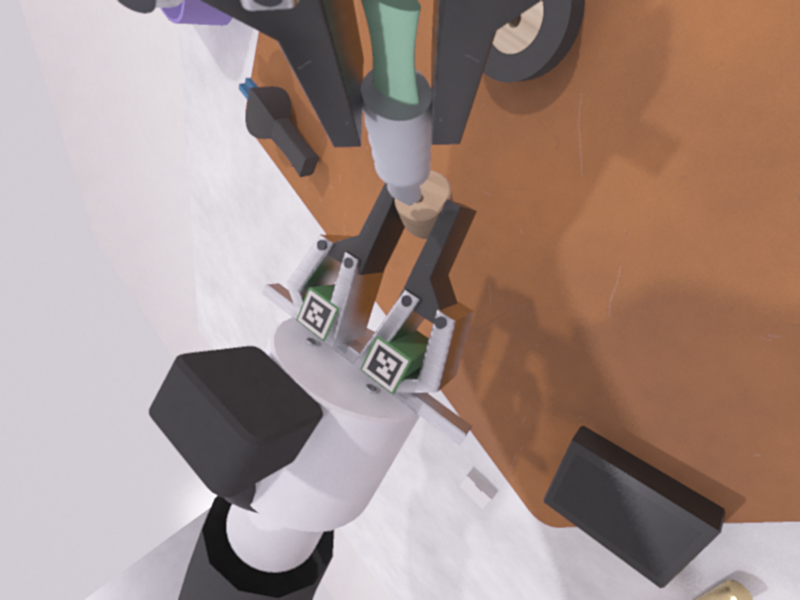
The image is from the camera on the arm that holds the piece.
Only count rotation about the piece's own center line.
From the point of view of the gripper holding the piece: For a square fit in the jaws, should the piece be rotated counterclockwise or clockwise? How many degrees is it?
Counterclockwise, 29°
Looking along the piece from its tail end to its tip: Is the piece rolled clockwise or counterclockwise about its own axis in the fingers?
Clockwise
